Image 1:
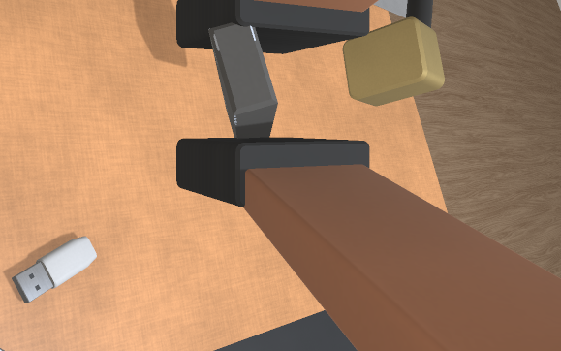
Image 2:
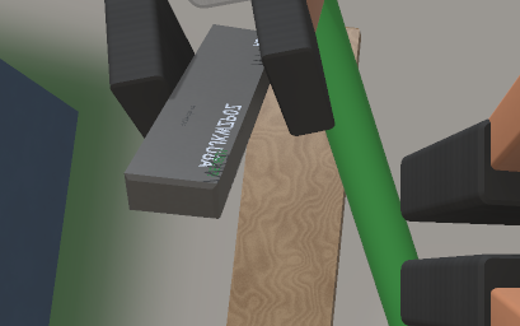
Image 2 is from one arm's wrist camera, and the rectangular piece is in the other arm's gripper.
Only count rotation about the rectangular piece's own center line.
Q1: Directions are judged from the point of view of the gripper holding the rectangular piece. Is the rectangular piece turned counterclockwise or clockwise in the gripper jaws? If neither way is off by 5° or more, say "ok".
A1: Counterclockwise

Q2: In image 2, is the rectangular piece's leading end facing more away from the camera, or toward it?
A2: Toward
